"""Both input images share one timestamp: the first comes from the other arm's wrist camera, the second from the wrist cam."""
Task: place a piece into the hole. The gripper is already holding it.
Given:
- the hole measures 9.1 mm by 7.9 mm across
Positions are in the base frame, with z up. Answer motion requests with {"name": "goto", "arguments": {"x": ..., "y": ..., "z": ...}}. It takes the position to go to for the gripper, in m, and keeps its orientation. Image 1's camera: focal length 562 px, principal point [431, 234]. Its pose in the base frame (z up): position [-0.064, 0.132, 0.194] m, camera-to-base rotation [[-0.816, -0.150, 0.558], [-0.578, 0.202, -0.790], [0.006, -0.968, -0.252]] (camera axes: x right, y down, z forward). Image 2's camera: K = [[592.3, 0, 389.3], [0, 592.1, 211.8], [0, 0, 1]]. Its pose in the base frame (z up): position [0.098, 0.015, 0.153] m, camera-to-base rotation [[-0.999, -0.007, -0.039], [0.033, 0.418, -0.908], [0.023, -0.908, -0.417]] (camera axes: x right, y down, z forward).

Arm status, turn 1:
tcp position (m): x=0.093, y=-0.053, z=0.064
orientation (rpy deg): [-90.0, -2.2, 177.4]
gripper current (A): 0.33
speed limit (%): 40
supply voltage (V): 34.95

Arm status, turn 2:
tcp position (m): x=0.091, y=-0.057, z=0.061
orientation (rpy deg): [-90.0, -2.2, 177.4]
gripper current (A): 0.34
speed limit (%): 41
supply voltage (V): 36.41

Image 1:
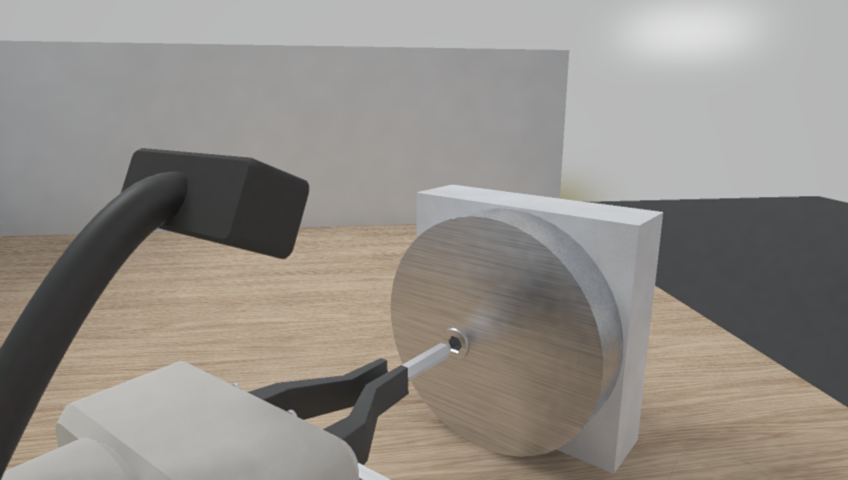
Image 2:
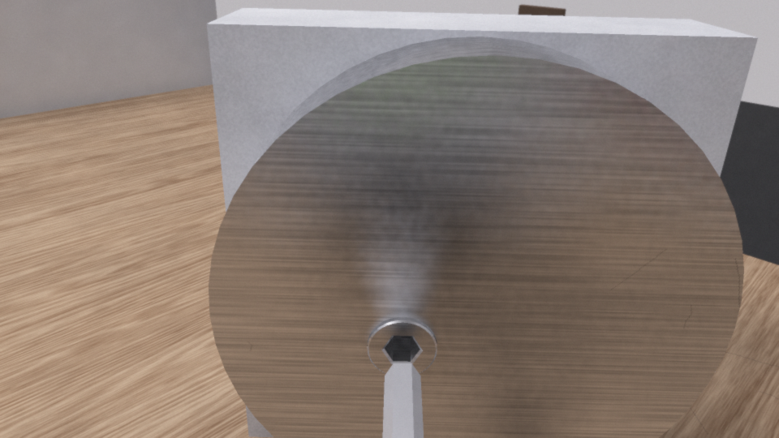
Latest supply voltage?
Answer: 36.41 V
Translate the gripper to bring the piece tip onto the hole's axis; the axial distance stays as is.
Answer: {"name": "goto", "arguments": {"x": 0.091, "y": -0.057, "z": 0.061}}
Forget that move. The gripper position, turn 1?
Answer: x=0.093, y=-0.053, z=0.064
